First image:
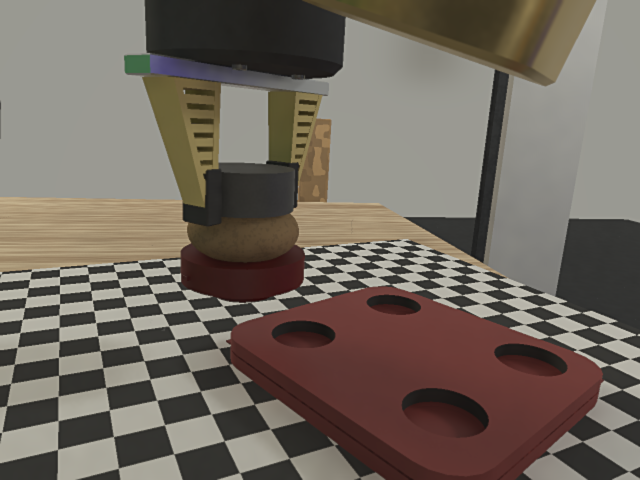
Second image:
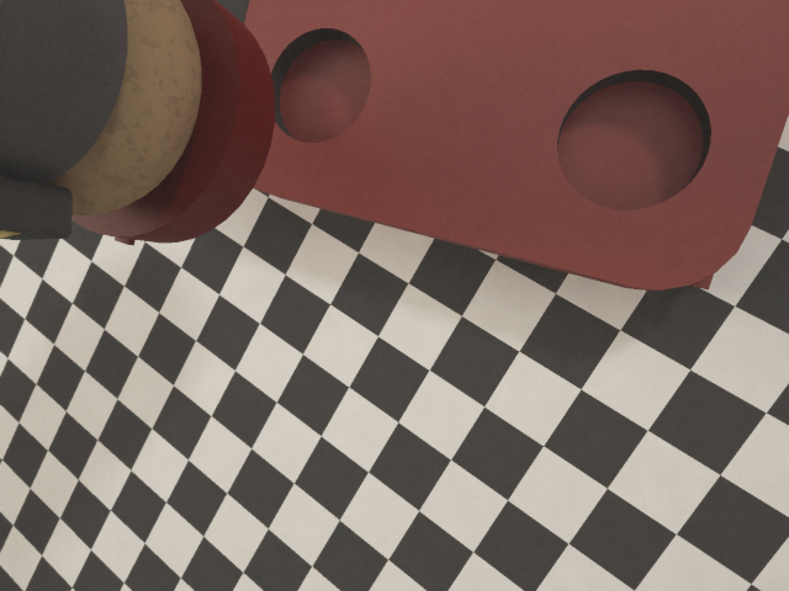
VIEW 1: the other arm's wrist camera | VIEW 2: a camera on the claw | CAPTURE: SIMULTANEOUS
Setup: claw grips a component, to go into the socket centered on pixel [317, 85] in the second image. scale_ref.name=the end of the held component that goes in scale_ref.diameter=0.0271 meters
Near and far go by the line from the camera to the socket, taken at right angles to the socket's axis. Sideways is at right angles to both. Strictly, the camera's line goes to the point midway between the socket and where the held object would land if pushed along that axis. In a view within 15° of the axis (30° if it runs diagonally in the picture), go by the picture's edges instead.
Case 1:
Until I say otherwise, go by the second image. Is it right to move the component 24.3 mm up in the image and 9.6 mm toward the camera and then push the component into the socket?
Yes. It's already straight, so go ahead.
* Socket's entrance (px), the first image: [303, 333]
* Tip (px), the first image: [243, 291]
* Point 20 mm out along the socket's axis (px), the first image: [305, 289]
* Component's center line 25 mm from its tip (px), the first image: [244, 233]
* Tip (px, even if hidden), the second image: [191, 132]
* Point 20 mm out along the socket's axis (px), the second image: [272, 45]
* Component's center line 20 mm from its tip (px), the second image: [114, 97]
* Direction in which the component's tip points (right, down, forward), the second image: [0.32, 0.00, 0.95]
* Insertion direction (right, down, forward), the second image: [0.32, 0.00, 0.95]
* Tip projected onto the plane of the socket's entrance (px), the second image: [242, 155]
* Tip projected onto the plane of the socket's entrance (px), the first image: [242, 331]
